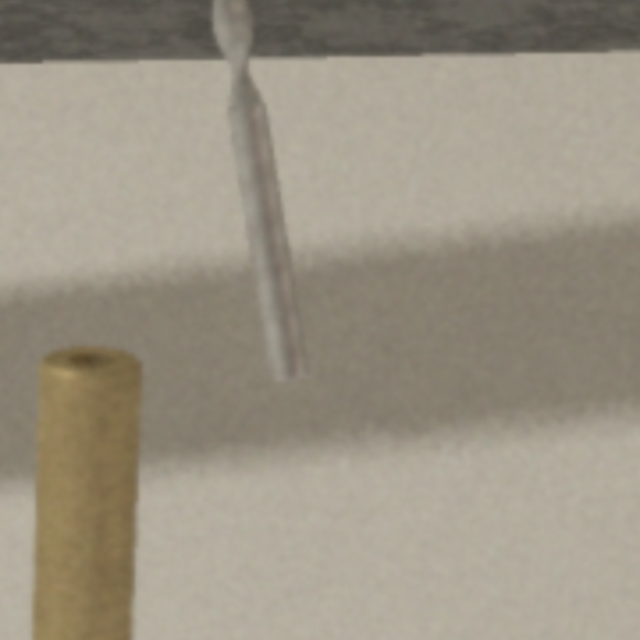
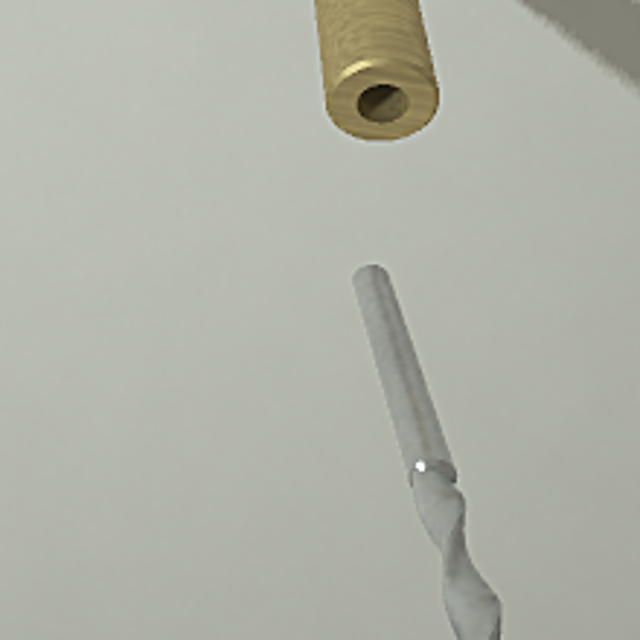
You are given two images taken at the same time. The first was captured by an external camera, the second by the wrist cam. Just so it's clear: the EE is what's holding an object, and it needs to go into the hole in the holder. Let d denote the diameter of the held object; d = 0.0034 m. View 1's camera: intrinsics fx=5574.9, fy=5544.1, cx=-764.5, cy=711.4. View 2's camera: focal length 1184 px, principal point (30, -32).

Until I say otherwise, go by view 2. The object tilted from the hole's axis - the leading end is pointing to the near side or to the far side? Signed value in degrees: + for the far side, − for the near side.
14

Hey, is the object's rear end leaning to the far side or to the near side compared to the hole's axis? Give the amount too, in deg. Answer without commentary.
14° to the near side

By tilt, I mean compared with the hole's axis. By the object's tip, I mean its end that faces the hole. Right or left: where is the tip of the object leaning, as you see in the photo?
left

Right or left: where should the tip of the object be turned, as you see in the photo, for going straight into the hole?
right

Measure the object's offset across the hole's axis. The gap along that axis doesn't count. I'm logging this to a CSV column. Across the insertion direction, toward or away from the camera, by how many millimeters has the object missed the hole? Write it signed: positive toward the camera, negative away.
-19

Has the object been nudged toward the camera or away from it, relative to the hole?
Away from it

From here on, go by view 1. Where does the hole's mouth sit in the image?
(91, 359)

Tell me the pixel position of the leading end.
(290, 379)

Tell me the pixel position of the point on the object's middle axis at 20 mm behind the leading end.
(254, 156)

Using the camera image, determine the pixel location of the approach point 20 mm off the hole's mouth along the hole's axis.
(98, 145)

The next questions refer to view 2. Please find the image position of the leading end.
(370, 278)

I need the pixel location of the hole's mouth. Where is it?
(382, 103)

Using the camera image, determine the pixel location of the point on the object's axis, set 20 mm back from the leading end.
(419, 433)

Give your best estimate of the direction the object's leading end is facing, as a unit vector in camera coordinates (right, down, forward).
[0.09, -0.34, 0.94]

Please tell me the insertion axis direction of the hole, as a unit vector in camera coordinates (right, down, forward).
[0.13, -0.57, 0.81]

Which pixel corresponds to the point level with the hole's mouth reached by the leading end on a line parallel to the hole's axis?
(368, 266)

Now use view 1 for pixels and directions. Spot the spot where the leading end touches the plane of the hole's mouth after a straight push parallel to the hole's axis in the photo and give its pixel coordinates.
(290, 395)

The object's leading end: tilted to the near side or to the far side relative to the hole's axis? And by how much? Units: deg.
10° to the near side

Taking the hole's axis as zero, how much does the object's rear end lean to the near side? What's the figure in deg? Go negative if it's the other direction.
-10
